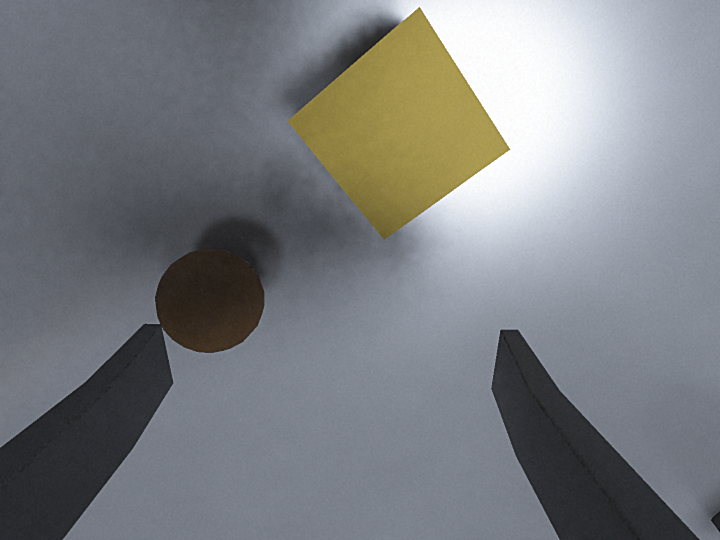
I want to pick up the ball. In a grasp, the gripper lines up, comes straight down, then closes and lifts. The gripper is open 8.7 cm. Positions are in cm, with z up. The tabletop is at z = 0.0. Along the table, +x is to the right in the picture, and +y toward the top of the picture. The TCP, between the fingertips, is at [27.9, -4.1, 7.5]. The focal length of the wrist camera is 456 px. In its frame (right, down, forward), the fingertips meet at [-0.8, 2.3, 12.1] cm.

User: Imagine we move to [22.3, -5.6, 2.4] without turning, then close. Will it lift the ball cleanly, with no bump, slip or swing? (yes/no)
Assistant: yes

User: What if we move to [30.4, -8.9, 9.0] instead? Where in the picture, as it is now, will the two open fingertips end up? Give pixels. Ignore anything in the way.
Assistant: [264, 530] and [577, 537]

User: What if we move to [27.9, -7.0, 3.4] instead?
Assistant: [226, 353] and [458, 357]

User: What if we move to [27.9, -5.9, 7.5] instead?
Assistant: [178, 407] and [487, 413]

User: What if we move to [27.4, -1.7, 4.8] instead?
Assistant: [173, 235] and [465, 238]

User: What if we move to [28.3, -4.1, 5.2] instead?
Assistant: [209, 311] and [488, 315]

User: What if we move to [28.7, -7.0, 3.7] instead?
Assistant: [242, 359] and [480, 363]

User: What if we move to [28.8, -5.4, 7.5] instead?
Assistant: [205, 394] and [520, 399]
